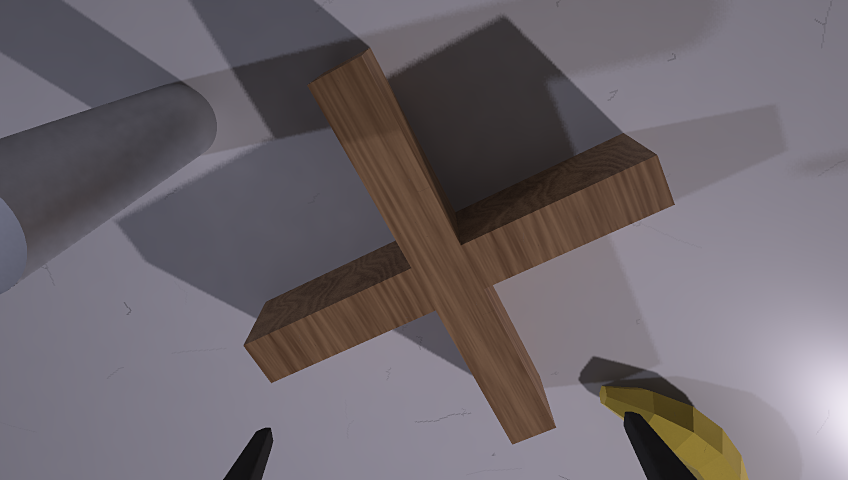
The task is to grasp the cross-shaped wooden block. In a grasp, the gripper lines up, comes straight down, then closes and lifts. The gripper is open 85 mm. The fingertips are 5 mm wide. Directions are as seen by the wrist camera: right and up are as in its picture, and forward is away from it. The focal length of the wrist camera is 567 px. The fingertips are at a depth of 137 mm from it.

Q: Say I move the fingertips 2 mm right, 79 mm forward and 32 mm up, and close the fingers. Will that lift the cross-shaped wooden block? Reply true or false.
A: true
